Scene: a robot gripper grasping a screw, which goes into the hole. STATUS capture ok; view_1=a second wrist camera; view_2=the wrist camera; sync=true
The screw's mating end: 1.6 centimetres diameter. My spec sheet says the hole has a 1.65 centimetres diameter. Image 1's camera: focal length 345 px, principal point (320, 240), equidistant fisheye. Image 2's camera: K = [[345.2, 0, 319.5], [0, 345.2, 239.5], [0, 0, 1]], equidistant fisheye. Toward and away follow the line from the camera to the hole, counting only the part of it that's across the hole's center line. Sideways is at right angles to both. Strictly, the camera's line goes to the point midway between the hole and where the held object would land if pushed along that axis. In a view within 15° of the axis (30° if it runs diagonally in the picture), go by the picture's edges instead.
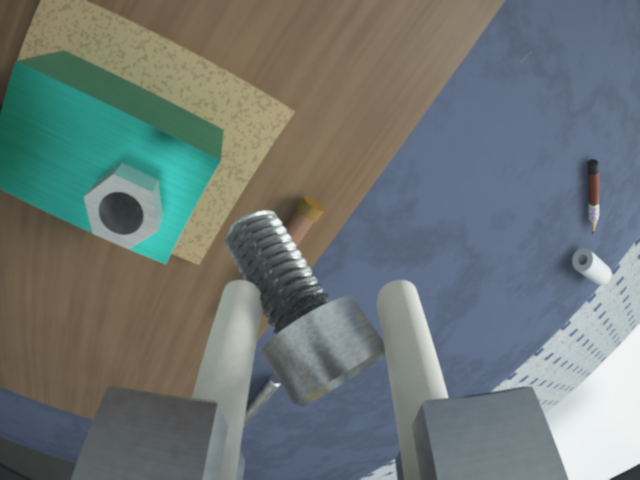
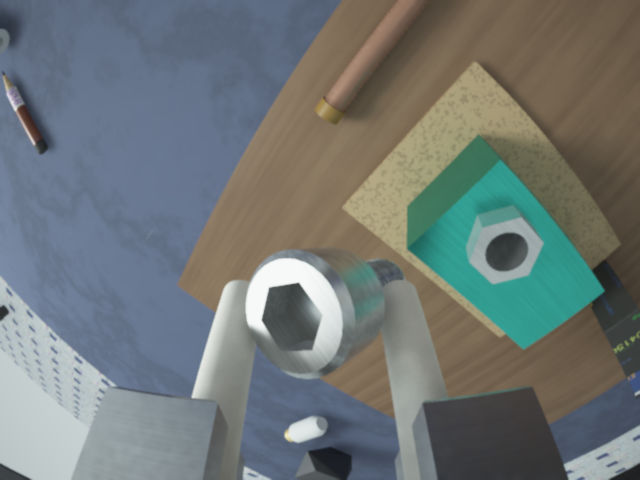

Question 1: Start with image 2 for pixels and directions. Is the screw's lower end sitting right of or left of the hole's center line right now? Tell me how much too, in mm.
42 mm left

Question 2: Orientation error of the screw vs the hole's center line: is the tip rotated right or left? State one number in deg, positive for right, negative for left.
10

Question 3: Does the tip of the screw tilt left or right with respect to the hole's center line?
Right

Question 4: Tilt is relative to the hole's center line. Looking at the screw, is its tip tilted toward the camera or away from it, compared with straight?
away

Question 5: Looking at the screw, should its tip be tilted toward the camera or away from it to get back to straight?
toward

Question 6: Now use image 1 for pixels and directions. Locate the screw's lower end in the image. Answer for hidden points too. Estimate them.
(250, 228)

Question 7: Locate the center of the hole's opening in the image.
(120, 214)

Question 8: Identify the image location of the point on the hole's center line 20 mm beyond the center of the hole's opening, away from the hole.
(104, 248)

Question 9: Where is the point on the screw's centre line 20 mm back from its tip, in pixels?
(287, 291)

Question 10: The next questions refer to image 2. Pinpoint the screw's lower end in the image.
(381, 284)

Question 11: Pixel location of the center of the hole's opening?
(507, 252)

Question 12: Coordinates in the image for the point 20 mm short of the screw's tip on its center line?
(351, 296)

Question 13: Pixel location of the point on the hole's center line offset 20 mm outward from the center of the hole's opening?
(520, 287)

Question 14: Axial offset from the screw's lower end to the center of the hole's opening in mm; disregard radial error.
24 mm

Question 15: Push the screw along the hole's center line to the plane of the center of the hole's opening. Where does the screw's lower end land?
(387, 243)

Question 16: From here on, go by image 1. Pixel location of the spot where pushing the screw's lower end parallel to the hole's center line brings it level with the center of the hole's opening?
(246, 189)

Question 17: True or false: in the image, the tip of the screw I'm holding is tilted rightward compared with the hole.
False
